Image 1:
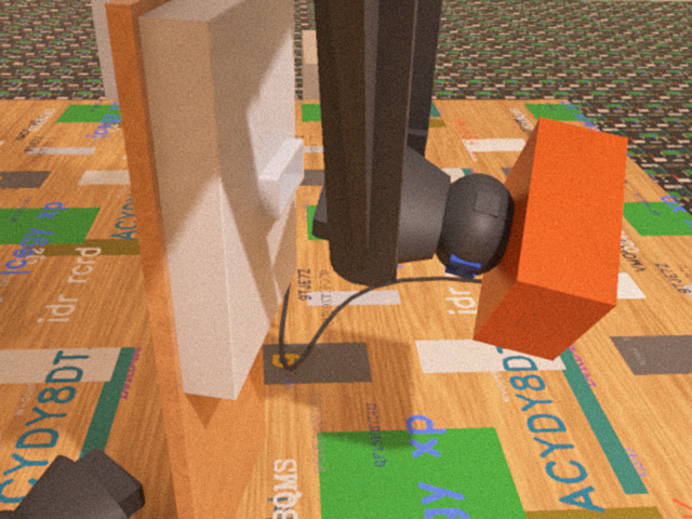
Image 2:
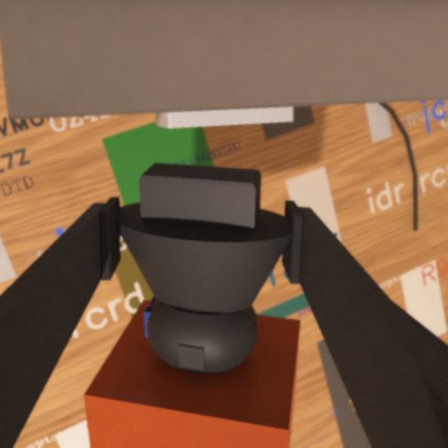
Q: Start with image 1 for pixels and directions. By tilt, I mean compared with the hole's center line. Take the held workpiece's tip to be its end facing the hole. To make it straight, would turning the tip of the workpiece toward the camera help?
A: No
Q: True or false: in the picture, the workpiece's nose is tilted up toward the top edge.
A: True
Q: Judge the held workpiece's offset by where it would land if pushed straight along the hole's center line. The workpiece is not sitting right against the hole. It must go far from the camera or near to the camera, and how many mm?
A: Far from the camera, by 6.7 mm.
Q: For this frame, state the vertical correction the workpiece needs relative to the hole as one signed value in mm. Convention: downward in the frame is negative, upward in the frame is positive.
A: +1.7 mm
